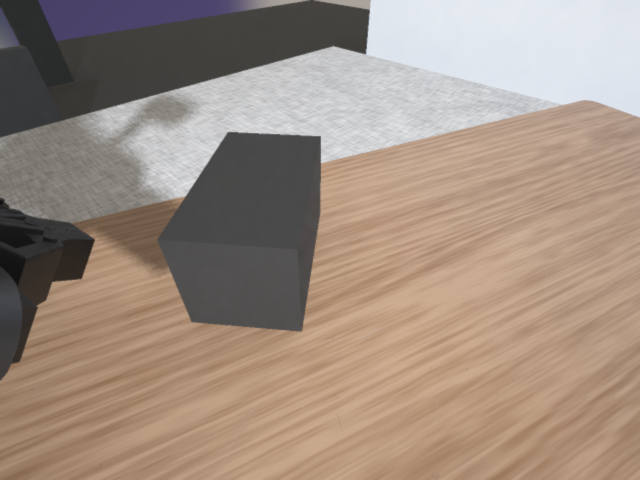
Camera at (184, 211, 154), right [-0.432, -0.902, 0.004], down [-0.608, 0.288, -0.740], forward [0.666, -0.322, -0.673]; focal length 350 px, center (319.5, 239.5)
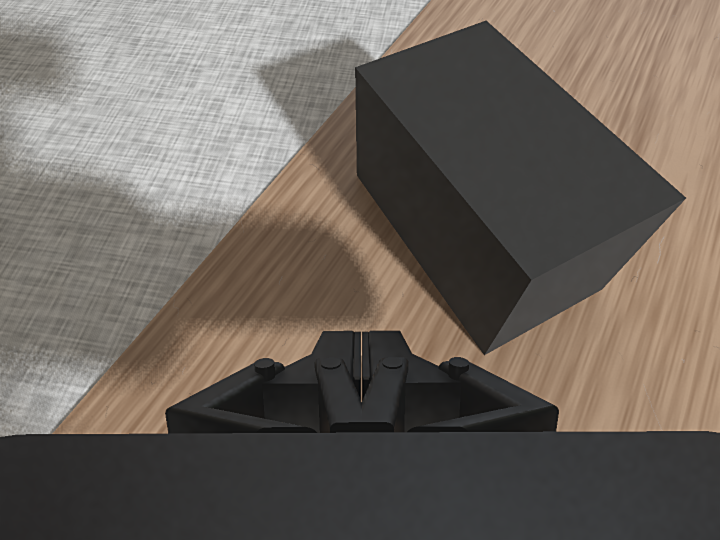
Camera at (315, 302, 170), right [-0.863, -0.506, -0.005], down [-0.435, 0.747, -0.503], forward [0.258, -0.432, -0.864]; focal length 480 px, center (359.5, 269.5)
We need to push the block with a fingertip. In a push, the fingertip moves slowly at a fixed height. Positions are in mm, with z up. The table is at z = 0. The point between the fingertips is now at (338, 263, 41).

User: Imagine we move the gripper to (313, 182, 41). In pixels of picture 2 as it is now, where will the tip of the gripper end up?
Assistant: (546, 202)

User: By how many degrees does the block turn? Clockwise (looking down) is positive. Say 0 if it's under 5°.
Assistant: -39
